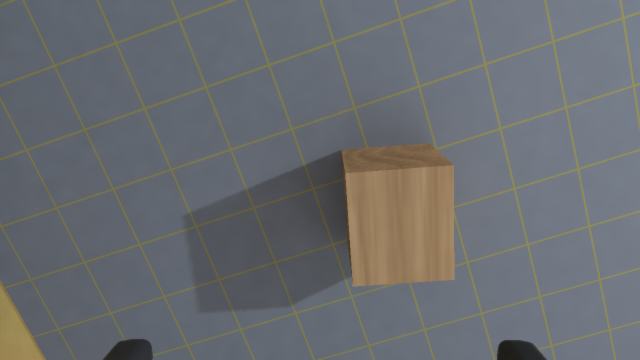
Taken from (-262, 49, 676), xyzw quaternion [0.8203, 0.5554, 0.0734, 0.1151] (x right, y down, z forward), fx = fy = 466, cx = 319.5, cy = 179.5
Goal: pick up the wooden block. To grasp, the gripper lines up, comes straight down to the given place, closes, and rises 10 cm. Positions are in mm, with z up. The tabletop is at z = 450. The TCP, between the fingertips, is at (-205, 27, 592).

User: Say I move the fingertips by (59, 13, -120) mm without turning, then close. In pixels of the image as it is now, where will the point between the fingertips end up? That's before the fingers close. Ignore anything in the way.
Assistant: (394, 286)

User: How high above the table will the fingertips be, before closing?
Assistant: 22 mm

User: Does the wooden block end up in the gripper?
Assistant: No.

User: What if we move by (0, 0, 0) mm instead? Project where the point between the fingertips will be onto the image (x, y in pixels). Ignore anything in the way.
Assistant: (323, 349)

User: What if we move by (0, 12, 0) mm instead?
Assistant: (379, 333)
